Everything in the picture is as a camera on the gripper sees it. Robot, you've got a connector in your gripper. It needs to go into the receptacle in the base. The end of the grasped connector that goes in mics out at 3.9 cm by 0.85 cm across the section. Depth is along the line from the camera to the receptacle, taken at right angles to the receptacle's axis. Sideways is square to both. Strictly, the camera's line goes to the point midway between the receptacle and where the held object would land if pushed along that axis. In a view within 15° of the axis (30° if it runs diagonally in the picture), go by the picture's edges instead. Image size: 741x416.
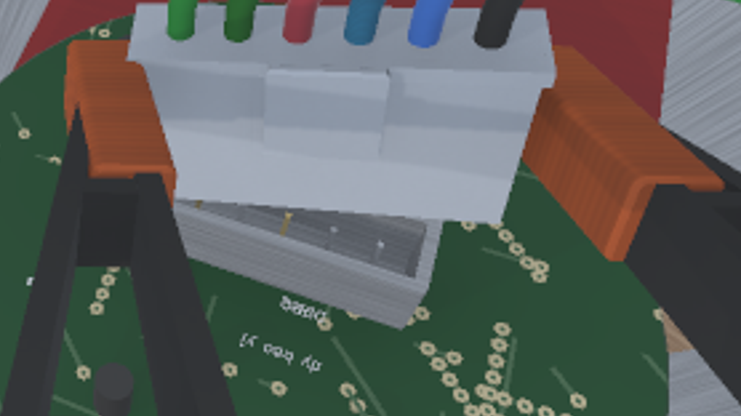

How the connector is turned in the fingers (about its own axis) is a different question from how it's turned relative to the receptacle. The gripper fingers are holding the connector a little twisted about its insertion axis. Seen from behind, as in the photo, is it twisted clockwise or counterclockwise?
Clockwise
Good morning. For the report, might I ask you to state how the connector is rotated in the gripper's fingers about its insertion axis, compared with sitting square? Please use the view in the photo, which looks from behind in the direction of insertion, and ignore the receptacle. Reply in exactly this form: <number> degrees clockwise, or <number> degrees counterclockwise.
12.9 degrees clockwise
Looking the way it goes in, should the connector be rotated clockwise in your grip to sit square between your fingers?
No
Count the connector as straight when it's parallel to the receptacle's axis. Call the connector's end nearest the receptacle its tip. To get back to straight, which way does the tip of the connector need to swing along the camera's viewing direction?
Away from the camera
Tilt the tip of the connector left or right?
Left
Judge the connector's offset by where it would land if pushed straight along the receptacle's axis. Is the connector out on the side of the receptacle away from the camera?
No
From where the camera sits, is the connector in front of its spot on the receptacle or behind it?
in front
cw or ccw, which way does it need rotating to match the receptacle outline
cw
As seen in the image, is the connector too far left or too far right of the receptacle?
Too far right
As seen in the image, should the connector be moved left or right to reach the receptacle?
Left
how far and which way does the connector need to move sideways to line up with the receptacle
4.5 mm left
